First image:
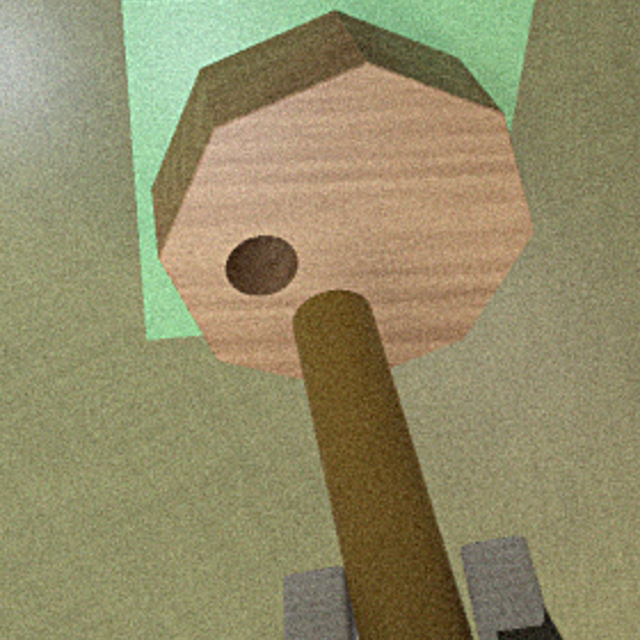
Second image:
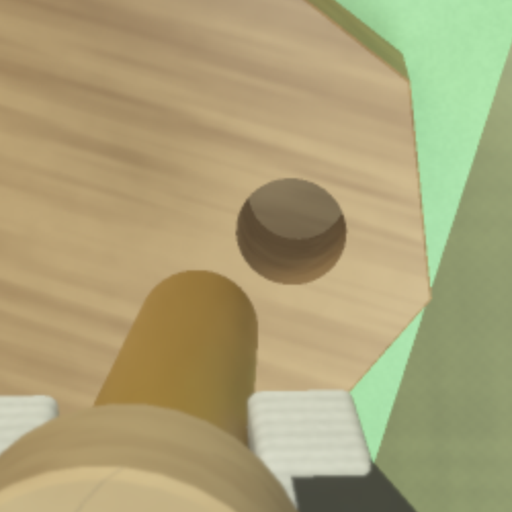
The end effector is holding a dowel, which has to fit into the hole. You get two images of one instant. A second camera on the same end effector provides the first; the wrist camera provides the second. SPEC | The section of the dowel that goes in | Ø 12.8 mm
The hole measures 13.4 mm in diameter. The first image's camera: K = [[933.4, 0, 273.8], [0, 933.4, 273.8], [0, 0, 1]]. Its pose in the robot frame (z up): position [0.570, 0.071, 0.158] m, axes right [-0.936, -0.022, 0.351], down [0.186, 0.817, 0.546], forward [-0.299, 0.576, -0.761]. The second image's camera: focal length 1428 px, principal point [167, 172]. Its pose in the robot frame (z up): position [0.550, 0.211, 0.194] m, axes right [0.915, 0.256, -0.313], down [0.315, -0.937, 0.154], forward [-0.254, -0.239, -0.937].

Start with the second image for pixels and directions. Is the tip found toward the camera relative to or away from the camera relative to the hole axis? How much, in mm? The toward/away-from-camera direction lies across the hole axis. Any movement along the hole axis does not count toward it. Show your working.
The second image: tip at [197, 329], hole at [291, 232]
The first image: tip at [332, 319], hole at [262, 266]
Let g be the gap along the axis, d the offset away from the second image's camera, and s the offset to the right in the second image
s ≈ -7.6 mm
In the second image it looks 11.7 mm out along the axis: 0.26 g + 0.96 d + 0.08 s = 11.7
In the first image it looks 10.7 mm out along the axis: 0.58 g - 0.8 d - 0.14 s = 10.7
Solving: g = 25.0 mm, d = 6.1 mm
=> away, 6.1 mm

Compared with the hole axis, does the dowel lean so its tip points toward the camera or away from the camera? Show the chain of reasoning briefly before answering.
If it were straight, the dowel would be seen about 20° from end-on
It's seen about 12° from end-on
Its back end leans 20 - 12 = 8° toward the camera, so its tip points away from the camera
=> away

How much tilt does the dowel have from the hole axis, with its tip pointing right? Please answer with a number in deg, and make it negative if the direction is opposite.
-1

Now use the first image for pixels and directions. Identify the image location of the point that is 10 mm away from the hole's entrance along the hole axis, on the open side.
[270, 299]

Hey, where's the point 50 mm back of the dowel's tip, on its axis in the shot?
[410, 620]

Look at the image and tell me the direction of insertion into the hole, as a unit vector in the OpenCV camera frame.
[-0.16, -0.57, 0.81]

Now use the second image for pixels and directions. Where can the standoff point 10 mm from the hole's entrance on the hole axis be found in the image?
[287, 254]

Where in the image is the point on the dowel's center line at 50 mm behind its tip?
[158, 478]

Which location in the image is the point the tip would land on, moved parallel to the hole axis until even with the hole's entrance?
[218, 264]

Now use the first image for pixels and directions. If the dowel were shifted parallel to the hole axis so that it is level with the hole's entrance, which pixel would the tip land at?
[303, 233]

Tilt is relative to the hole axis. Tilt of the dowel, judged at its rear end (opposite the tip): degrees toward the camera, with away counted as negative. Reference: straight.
-7°

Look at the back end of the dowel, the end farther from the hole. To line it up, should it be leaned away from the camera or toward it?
Toward it
